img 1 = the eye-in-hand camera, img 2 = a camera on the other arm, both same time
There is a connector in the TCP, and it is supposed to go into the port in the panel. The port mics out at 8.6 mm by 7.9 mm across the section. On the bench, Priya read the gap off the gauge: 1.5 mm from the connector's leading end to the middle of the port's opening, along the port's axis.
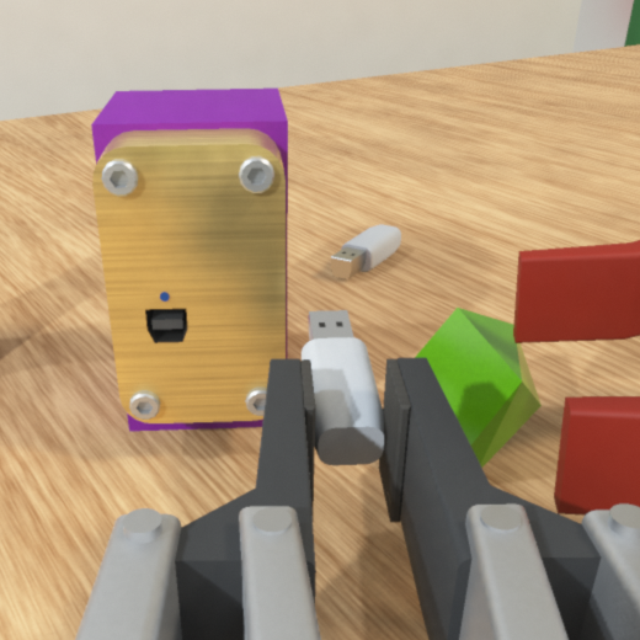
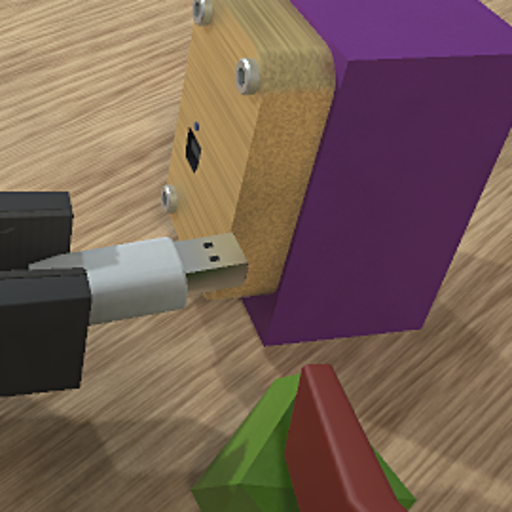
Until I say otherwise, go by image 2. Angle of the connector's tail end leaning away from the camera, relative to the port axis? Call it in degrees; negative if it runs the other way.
4
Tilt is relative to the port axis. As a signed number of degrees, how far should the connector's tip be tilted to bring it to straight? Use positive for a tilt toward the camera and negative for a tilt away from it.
-4°
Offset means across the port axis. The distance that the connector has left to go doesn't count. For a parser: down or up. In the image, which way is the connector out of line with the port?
down
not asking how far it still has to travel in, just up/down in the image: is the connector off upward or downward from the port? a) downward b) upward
a
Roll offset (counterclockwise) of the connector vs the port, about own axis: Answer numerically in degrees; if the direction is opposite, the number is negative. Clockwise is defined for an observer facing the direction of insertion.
0
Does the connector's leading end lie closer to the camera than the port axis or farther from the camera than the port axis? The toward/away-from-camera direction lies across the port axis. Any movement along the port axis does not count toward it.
Closer
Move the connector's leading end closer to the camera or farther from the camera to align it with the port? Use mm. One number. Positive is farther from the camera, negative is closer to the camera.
25.0
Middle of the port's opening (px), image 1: (167, 325)
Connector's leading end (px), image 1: (327, 325)
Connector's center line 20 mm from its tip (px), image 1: (338, 381)
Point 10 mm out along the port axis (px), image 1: (163, 347)
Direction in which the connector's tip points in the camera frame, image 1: [-0.05, -0.61, 0.79]
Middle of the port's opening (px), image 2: (192, 151)
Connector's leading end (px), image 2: (239, 261)
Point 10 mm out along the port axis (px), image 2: (148, 154)
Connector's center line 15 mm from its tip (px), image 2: (161, 274)
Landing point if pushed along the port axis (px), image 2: (246, 260)
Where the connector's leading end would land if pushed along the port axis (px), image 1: (326, 322)
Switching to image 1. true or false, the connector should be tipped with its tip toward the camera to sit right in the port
false
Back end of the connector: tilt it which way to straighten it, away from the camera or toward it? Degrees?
Toward the camera, 6°
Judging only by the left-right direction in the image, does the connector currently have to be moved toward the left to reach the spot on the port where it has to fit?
Yes
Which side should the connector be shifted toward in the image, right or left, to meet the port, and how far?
Left, 33.6 mm
